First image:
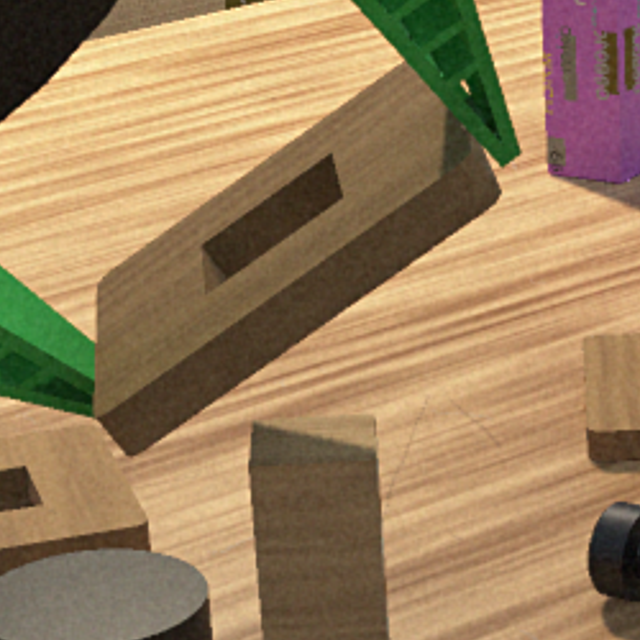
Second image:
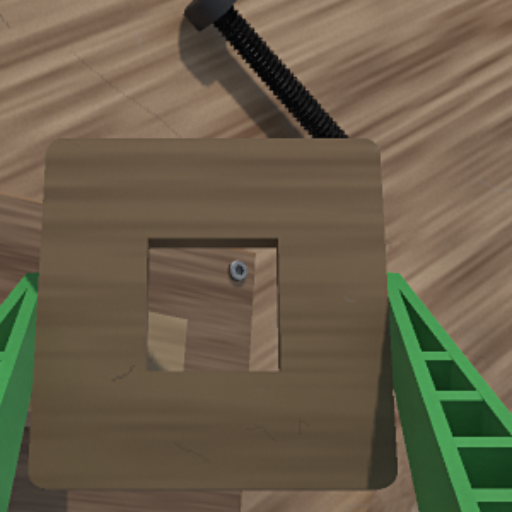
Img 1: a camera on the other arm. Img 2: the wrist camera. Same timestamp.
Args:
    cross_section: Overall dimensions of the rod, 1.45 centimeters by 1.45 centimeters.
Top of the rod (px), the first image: [313, 439]
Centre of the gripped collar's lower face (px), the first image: [300, 262]
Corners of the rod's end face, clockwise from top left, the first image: [252, 420], [375, 413], [375, 459], [248, 467]
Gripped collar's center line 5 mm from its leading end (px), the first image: [275, 228]
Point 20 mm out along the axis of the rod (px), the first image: [301, 275]
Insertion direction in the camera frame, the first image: [0.06, 0.92, 0.38]
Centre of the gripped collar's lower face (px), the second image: [212, 311]
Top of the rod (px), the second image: [144, 356]
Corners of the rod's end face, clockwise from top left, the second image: [109, 303], [187, 319], [180, 409], [99, 396]
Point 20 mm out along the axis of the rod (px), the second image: [210, 339]
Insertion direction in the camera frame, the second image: [-0.53, 0.30, 0.80]
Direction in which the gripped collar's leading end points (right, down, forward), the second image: [0.00, 0.36, 0.93]
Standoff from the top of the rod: 20.2 mm
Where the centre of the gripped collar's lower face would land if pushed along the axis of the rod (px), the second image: [146, 330]
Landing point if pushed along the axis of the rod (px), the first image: [312, 426]
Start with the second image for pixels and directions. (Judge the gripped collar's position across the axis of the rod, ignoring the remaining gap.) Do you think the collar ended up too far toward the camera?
No
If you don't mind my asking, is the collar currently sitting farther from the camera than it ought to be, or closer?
farther
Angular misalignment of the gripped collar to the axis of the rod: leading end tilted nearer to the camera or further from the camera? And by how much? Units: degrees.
Further, 30°
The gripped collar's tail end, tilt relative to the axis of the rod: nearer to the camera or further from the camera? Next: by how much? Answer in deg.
Nearer, 30°
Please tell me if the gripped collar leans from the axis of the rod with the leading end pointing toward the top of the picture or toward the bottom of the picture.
Down
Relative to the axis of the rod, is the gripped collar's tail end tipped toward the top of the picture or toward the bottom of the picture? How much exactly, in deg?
Up, 10°
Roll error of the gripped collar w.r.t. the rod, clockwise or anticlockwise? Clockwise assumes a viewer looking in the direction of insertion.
Anticlockwise
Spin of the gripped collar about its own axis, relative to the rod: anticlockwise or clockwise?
Anticlockwise
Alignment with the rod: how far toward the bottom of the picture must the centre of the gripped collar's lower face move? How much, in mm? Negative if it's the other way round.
3.8
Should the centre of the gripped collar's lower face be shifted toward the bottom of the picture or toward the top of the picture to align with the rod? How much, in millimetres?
Down, 3.8 mm
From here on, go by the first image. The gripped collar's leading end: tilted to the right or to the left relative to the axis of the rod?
Right
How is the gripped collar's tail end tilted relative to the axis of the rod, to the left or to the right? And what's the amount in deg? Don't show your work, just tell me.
Left, 32°
